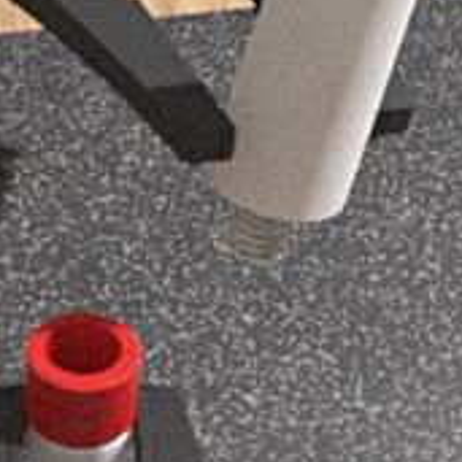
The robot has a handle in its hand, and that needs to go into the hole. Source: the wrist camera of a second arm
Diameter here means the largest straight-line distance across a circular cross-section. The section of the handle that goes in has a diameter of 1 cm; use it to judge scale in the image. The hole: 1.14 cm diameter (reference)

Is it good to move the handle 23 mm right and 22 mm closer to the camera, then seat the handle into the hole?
No. That move goes the wrong way. Swing the handle's rear end 8° left and 3° closer to the camera, pivoting on its tip. Shift the handle 23 mm left and 22 mm closer to the camera. Then slide it straight in.
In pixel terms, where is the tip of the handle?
[251, 245]
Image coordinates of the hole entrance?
[83, 347]
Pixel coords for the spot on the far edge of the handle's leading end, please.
[251, 227]
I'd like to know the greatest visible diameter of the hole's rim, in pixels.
79 px
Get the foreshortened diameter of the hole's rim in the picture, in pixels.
53 px
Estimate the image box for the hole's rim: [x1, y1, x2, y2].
[43, 321, 122, 375]
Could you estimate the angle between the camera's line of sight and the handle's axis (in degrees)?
57°
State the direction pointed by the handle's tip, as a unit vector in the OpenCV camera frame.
[-0.15, 0.70, 0.70]
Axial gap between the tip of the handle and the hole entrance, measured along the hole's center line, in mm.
4 mm
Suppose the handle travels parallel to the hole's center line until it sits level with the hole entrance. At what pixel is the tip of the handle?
[247, 268]
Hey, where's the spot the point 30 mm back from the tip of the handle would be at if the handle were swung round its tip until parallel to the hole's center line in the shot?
[285, 62]
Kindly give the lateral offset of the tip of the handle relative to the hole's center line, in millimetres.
32 mm
